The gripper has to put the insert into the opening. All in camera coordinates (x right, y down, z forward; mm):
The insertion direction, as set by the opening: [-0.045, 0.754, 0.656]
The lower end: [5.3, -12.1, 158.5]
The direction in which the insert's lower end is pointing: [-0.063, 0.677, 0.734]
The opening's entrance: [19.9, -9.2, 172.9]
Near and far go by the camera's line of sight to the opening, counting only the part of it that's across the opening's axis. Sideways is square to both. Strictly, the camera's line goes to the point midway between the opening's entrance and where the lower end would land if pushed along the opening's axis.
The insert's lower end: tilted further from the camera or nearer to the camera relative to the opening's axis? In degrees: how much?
Further, 6°
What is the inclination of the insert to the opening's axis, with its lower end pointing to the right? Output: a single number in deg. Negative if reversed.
-2
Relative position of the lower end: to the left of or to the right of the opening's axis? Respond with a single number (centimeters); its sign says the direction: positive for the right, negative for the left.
-1.38
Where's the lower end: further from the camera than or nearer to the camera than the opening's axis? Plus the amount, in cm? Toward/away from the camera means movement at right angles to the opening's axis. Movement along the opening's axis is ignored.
Nearer, 1.08 cm
